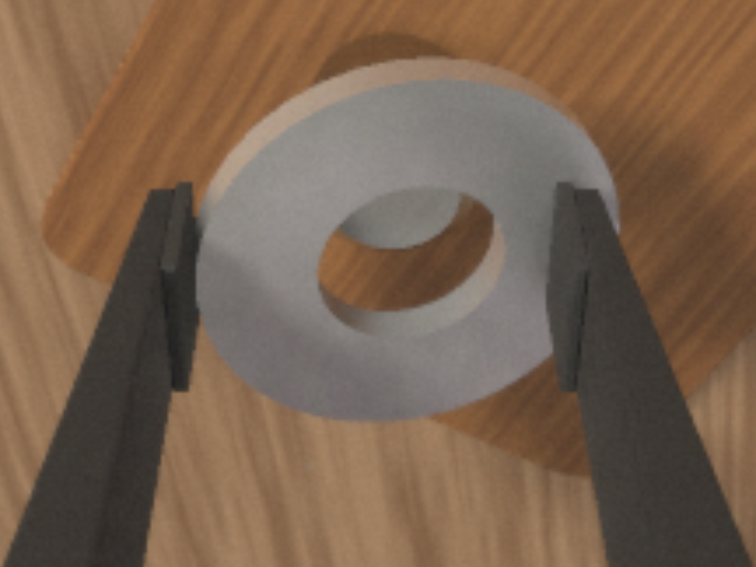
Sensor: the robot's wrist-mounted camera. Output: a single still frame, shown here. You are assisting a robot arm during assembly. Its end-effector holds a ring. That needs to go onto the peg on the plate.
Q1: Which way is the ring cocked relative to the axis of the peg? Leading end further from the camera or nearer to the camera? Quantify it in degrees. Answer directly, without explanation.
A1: 1 degree nearer
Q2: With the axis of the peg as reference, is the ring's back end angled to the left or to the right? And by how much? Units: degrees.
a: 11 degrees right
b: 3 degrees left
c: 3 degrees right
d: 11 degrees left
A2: a
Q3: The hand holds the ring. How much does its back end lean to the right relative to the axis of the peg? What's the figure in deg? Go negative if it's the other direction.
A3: 11
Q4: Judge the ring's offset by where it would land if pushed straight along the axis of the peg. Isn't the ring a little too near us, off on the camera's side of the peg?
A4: No
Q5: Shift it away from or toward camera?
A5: Toward
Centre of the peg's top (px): (392, 194)
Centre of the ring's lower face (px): (402, 239)
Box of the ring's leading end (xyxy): [191, 56, 604, 394]
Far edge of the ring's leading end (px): (406, 391)
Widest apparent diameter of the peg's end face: 136 px
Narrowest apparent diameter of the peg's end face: 110 px
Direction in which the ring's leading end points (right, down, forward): [-0.20, -0.56, 0.80]
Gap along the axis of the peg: 4 mm
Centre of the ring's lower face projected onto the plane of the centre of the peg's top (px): (402, 214)
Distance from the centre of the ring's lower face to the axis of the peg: 3 mm
